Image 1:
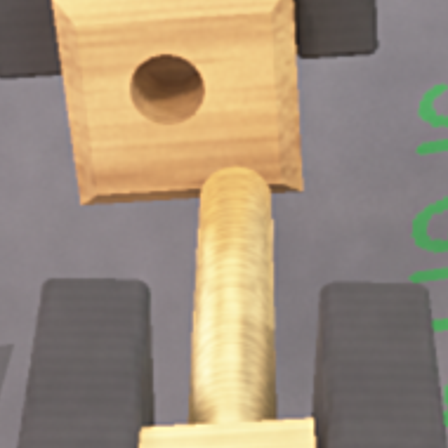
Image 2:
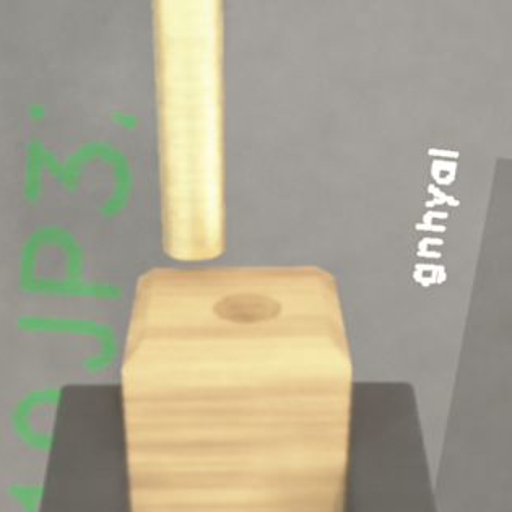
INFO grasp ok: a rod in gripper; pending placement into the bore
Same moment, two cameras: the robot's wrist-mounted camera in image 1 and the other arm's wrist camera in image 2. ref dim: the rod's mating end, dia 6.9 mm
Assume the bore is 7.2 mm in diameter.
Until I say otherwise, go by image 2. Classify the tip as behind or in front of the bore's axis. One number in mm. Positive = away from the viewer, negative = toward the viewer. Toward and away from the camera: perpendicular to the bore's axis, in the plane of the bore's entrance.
11.0
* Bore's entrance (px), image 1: [167, 90]

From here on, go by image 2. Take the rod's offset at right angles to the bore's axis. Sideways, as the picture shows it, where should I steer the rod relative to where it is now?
Further right

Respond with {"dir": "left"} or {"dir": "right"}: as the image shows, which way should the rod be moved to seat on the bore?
{"dir": "right"}
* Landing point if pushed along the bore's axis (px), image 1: [235, 188]
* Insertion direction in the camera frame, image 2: [0.01, 0.84, 0.54]
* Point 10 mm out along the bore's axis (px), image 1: [162, 134]
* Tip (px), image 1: [235, 198]
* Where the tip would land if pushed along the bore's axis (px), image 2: [194, 266]
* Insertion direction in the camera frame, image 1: [0.02, -0.54, 0.84]
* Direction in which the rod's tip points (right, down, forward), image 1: [0.02, -0.54, 0.84]
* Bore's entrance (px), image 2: [247, 308]
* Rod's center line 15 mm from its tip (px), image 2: [190, 112]
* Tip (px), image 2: [194, 247]
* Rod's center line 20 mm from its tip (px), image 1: [234, 303]
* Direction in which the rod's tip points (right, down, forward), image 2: [0.01, 0.84, 0.54]
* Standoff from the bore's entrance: 2.3 mm

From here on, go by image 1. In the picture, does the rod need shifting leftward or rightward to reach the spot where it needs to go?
It needs shifting leftward.

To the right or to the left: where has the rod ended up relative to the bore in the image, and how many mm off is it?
To the right, 7.2 mm
